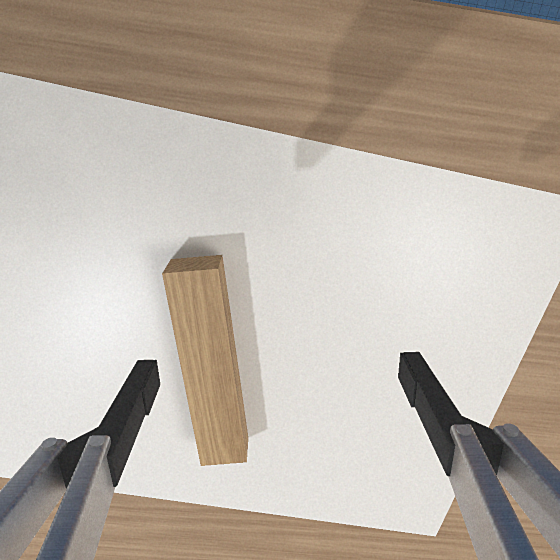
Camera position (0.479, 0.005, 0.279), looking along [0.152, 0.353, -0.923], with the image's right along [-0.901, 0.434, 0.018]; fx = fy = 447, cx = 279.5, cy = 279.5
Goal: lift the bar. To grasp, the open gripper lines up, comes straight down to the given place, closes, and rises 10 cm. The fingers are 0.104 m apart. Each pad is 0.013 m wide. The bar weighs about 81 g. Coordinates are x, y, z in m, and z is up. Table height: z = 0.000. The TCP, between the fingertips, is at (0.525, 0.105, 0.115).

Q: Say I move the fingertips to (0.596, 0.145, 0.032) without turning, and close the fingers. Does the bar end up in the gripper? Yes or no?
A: No

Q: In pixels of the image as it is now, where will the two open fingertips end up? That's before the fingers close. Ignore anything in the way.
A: (127, 386) and (285, 381)

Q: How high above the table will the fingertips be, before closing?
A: 0.032 m

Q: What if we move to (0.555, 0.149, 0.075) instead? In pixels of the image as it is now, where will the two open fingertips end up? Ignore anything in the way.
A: (171, 410) and (356, 404)

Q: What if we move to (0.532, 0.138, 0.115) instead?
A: (183, 431) and (408, 424)

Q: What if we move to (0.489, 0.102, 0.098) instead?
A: (231, 315) and (460, 309)

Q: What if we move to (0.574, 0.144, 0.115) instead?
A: (113, 472) and (329, 465)

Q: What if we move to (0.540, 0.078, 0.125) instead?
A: (84, 349) and (346, 342)

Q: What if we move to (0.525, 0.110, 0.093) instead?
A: (174, 353) and (390, 347)

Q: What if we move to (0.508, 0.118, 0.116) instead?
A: (206, 382) and (445, 375)

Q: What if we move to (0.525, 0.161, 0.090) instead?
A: (225, 424) and (421, 418)
